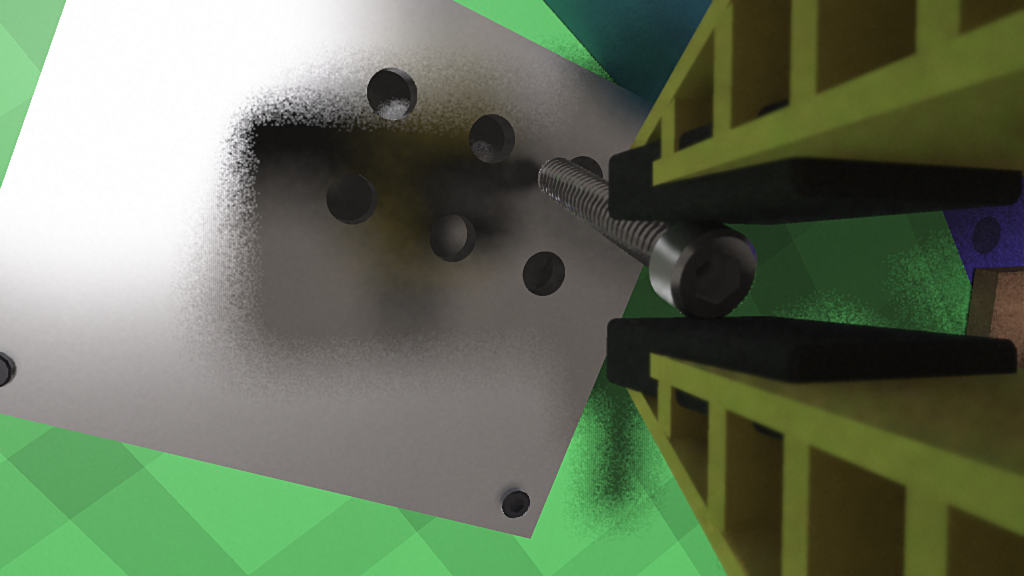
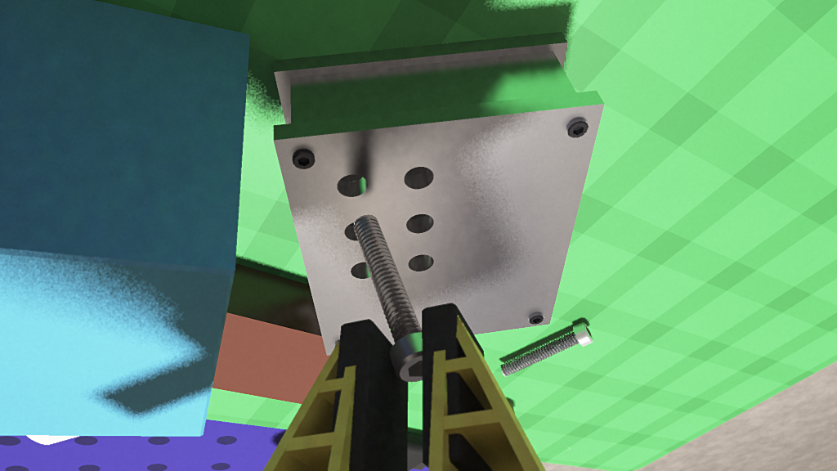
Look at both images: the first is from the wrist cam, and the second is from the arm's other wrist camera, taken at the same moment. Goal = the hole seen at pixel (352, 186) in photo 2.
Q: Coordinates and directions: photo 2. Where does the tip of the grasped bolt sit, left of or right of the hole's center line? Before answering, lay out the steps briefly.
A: Leading end at (365, 223), hole at (352, 186)
Gap along the axis ≈ 6.3 mm
Pushed straight in, it lands at (362, 205)
Its miss has a component of 8.3 px right
Scale that way ≈ 4.26 px/mm
Offset = 8.3 / 4.26 = 1.9 mm
Final answer: Right
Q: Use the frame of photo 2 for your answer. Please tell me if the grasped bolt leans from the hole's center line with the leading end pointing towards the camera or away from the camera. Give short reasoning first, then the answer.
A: If it were straight, the grasped bolt would be seen about 46° from end-on
It's seen about 43° from end-on
Its tail end leans 46 - 43 = 3° towards the camera, so its leading end points away from the camera
Final answer: Away
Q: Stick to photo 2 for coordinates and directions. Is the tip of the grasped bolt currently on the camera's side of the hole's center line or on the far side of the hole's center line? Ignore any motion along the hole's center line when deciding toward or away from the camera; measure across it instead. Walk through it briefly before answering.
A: Photo 2: leading end at (365, 223), hole at (352, 186)
Photo 1: leading end at (556, 176), hole at (582, 179)
Let g be the gap along the axis, d the offset away from photo 2's camera, and s the offset to the right in photo 2
s ≈ 1.9 mm
In photo 2 it looks 9.0 mm out along the axis: 0.68 g + 0.73 d - 0.01 s = 9.0
In photo 1 it looks -3.7 mm out along the axis: 0.4 g - 0.88 d - 0.24 s = -3.7
Solving: g = 6.3 mm, d = 6.5 mm
Final answer: Far side
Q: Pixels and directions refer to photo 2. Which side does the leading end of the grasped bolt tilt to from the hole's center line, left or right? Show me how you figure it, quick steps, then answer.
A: Leading end at (365, 223)
30 mm back along its center line: (402, 320)
If it were straight, that would be at (379, 331)
The difference has a component of 24.0 px right
At about 5.01 px/mm, that's 24.0 / 5.01 = 4.8 mm
Its tail end leans asin(4.8 / 30) = 9° that way, so its leading end points left
Final answer: Left
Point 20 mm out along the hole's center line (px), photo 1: (644, 187)
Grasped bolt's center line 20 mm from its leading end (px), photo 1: (616, 214)
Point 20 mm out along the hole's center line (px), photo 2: (359, 250)
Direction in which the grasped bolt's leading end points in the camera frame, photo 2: [-0.30, -0.66, 0.69]
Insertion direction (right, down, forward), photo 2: [-0.15, -0.73, 0.66]
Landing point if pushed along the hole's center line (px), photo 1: (540, 174)
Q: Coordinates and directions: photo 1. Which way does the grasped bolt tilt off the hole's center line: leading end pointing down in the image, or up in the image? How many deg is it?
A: 10° up
